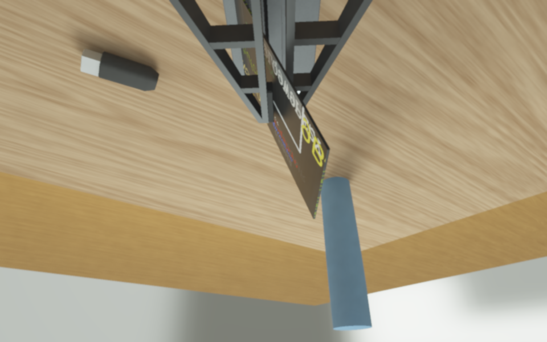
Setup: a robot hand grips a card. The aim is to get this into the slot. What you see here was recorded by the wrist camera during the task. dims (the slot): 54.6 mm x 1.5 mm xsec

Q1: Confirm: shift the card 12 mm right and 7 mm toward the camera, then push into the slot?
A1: Not yet. Tilt the card's tail end 21 degrees left, pivoting on its tip. Then make that move, and push it straight in.
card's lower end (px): (240, 36)
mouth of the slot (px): (266, 24)
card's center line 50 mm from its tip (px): (281, 115)
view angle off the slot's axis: 37 degrees
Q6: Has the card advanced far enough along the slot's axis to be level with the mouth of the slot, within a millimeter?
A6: yes
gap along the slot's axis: 1 mm
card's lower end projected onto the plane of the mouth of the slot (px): (240, 35)
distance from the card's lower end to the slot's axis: 14 mm
